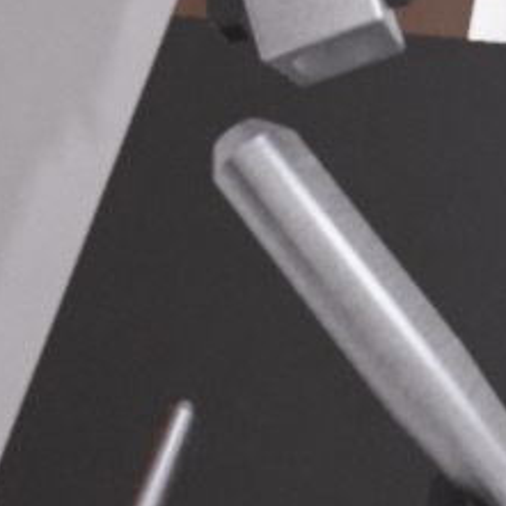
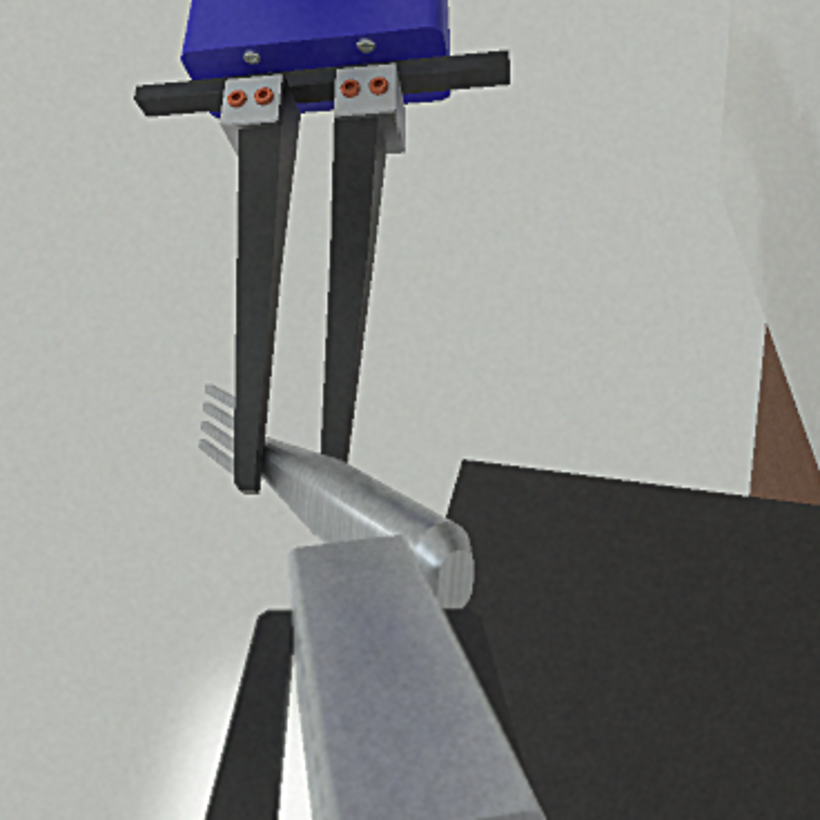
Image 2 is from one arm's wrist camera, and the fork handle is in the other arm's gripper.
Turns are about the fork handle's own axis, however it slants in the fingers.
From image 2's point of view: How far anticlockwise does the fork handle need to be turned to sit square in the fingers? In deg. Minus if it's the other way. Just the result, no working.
11
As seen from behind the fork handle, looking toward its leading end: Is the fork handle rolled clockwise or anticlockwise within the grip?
anticlockwise
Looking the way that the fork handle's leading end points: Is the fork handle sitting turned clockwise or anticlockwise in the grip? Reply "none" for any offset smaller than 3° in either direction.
anticlockwise
